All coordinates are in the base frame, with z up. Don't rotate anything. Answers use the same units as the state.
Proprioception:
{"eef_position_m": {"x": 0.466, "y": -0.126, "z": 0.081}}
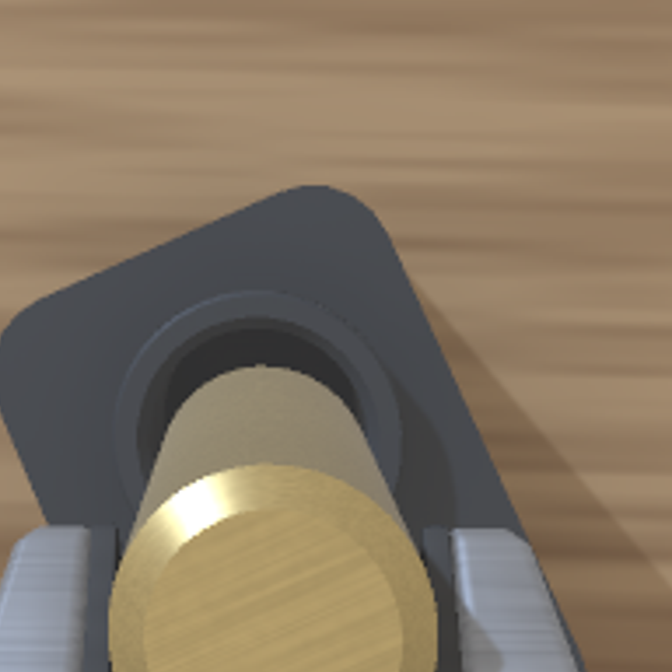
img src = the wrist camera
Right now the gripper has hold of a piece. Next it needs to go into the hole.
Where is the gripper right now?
{"x": 0.466, "y": -0.126, "z": 0.081}
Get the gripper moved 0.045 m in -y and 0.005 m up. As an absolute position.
{"x": 0.466, "y": -0.171, "z": 0.086}
